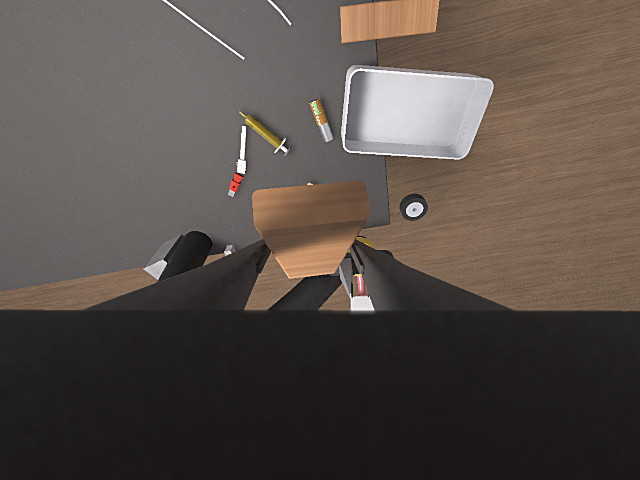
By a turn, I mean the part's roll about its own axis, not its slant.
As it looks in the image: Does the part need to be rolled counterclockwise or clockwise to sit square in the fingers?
clockwise
